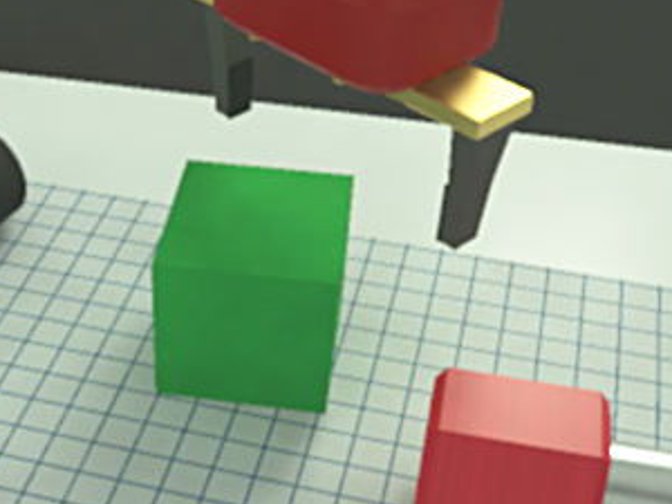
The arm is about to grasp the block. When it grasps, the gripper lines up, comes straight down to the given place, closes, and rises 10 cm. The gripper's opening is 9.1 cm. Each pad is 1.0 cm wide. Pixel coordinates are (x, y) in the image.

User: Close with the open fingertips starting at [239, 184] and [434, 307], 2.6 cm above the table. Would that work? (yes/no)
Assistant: no
